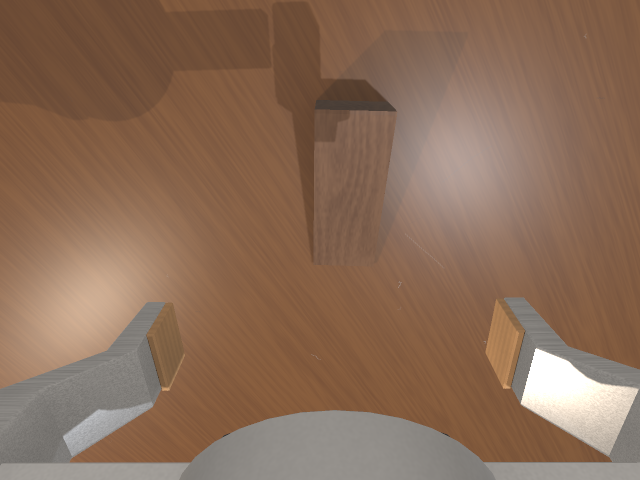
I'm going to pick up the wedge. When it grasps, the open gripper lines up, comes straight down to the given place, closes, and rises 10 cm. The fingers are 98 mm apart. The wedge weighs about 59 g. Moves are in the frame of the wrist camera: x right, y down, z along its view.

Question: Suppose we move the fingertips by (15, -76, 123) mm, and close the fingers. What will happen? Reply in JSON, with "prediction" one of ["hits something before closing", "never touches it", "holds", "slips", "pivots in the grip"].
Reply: {"prediction": "holds"}
